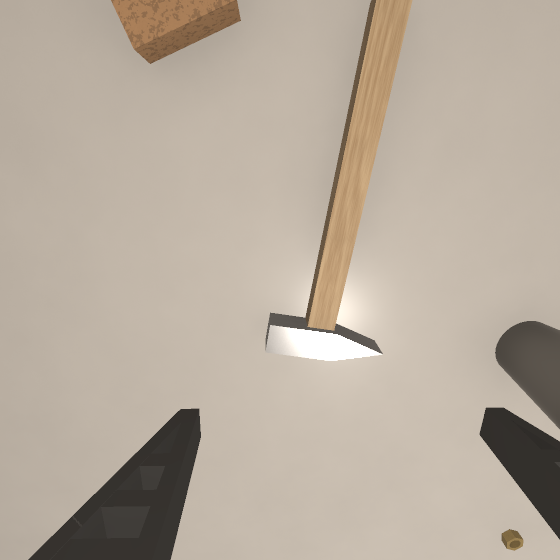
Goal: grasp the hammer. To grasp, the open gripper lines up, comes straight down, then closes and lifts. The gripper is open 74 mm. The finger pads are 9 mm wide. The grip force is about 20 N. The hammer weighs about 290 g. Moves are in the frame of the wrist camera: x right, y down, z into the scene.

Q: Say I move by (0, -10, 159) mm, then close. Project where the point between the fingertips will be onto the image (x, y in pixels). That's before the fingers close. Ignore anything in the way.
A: (302, 316)

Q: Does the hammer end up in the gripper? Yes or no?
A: Yes

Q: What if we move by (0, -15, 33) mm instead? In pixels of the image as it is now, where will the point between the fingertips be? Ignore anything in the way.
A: (326, 340)

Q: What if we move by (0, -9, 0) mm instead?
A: (343, 388)

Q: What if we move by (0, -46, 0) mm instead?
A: (343, 246)

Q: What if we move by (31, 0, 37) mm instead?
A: (409, 379)
